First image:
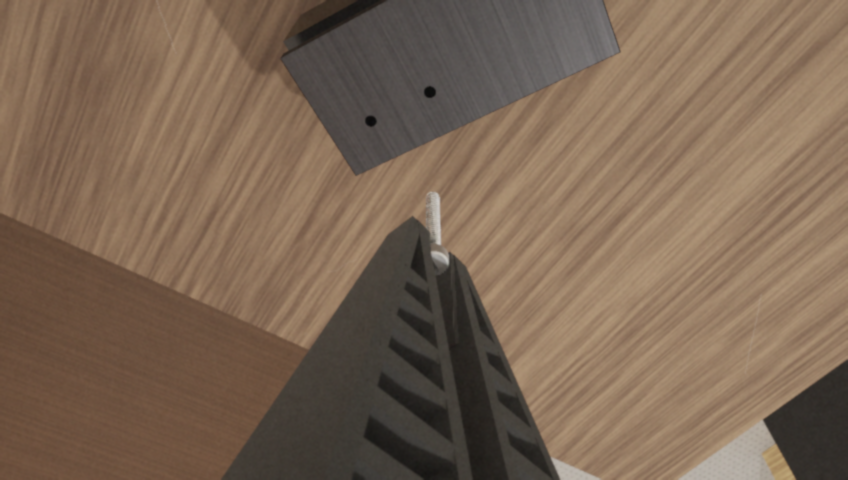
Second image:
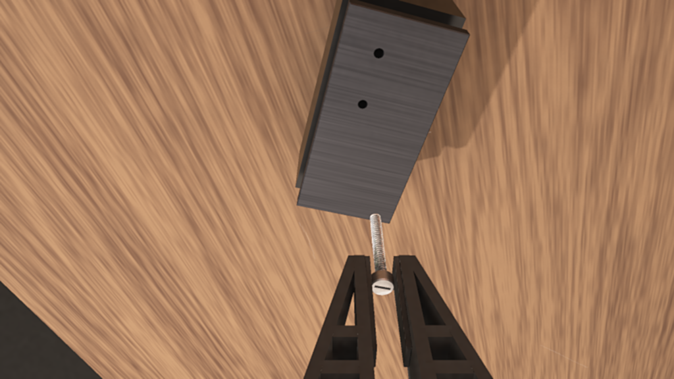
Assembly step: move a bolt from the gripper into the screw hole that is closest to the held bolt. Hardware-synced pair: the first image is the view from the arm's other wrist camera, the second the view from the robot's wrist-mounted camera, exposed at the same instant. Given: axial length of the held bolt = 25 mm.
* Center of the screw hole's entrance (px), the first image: (429,92)
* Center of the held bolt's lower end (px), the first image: (432,197)
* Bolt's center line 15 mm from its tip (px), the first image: (433,234)
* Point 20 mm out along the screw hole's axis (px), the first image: (430,117)
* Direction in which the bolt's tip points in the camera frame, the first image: [0.00, -0.56, 0.83]
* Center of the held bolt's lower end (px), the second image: (375,217)
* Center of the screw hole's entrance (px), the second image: (362,104)
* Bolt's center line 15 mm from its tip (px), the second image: (379,255)
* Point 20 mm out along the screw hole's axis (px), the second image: (365,129)
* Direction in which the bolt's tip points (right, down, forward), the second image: [0.00, -0.60, 0.80]
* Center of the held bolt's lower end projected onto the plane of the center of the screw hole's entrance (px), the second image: (364,106)
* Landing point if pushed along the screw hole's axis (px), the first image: (431,88)
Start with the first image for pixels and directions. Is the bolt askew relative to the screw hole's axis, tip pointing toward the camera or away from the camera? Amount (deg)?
0°
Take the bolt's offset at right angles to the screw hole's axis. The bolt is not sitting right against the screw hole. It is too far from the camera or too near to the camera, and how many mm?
Too near to the camera, by 1 mm.
